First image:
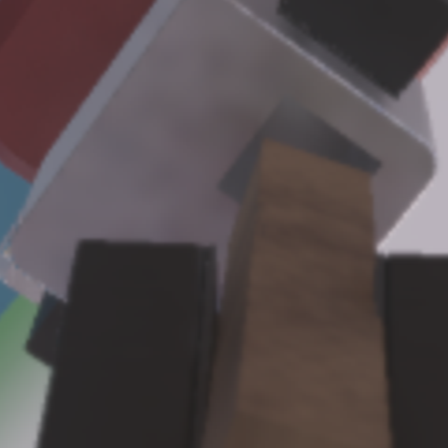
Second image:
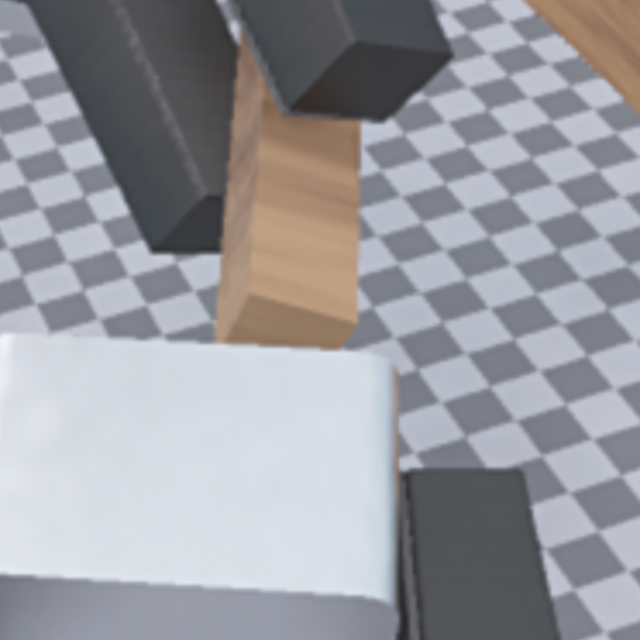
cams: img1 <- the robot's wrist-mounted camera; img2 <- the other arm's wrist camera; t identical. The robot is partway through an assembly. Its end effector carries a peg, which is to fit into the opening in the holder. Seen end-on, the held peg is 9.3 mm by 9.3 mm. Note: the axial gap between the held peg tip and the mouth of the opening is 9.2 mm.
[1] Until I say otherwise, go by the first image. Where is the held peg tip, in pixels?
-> (299, 206)
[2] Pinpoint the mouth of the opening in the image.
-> (299, 175)
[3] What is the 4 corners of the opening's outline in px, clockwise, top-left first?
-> (286, 93), (383, 163), (311, 254), (215, 187)
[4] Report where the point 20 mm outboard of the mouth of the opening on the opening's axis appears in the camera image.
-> (297, 256)
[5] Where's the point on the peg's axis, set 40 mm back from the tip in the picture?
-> (291, 410)
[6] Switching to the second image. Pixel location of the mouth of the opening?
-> (275, 429)
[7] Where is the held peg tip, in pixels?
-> (283, 344)
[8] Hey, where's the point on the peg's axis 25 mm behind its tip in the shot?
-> (294, 140)
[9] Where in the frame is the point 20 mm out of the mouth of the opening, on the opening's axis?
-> (284, 249)
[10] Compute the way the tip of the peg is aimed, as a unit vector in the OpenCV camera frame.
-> [-0.07, 0.82, -0.56]
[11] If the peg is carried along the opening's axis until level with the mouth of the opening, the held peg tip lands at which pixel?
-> (278, 431)
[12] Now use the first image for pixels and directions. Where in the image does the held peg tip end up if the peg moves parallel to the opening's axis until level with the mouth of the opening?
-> (300, 171)
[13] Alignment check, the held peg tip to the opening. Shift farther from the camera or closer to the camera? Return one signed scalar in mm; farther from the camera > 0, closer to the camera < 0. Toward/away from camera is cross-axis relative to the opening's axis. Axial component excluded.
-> 0
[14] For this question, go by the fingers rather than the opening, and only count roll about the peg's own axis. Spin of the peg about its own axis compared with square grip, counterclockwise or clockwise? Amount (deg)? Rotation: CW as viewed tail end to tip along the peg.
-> Clockwise, 17°
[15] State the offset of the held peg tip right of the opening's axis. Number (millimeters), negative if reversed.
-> 0
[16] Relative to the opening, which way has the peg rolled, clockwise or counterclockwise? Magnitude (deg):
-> Counterclockwise, 18°
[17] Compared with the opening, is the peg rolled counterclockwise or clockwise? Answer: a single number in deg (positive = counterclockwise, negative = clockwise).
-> +18
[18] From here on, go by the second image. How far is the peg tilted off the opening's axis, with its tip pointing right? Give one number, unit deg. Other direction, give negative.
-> 0
